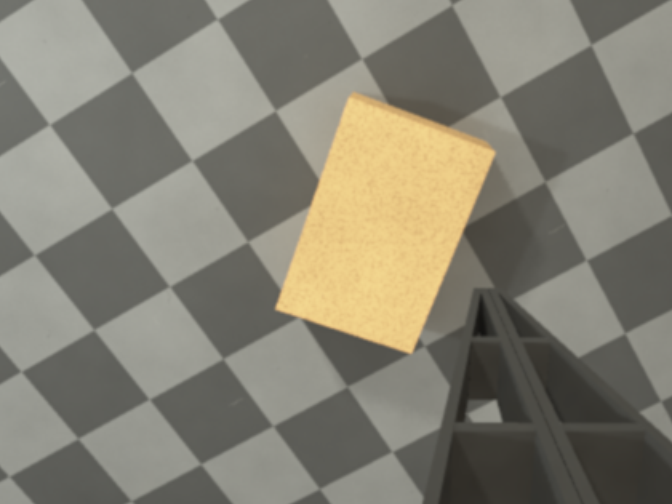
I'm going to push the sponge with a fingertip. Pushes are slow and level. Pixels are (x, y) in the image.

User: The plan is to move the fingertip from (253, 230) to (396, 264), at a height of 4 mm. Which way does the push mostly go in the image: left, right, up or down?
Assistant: right

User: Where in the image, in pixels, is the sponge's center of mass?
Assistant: (382, 223)

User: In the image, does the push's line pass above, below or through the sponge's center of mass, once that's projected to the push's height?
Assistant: Below it

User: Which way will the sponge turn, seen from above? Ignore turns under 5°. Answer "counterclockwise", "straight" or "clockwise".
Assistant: counterclockwise
